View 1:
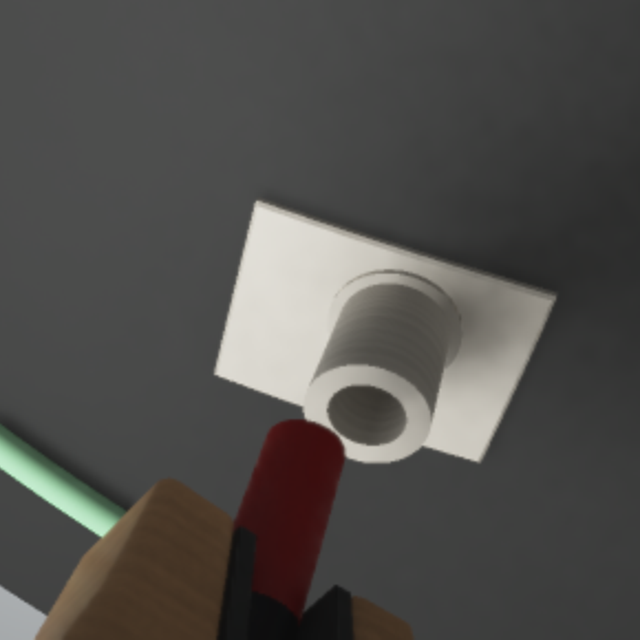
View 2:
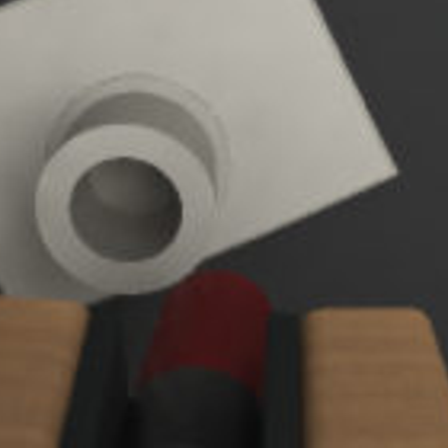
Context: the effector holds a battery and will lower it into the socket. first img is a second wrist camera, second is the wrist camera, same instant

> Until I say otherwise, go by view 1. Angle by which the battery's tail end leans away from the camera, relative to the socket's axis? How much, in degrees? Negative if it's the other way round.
2.1

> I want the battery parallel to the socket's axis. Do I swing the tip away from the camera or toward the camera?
Away

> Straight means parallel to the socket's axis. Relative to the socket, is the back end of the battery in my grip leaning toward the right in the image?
Yes

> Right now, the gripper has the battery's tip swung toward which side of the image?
Left

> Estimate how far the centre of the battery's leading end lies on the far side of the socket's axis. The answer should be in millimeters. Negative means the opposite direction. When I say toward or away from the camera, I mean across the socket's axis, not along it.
-9.4

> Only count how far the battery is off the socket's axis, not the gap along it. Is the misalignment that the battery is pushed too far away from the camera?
No

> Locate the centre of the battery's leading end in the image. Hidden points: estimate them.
(306, 446)

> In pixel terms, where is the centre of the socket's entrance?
(366, 416)

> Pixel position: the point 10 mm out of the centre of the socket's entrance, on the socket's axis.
(352, 458)

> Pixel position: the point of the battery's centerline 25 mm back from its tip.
(257, 594)

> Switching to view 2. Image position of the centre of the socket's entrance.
(125, 210)

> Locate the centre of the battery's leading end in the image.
(217, 319)

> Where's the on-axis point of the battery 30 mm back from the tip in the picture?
(194, 437)

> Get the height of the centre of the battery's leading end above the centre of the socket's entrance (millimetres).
20.5 mm

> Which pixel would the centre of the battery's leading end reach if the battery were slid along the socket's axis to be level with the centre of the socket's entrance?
(216, 262)

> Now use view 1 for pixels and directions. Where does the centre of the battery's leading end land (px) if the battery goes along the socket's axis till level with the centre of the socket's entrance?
(341, 357)

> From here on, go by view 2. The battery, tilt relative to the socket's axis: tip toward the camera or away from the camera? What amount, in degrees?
Away, 0.3°
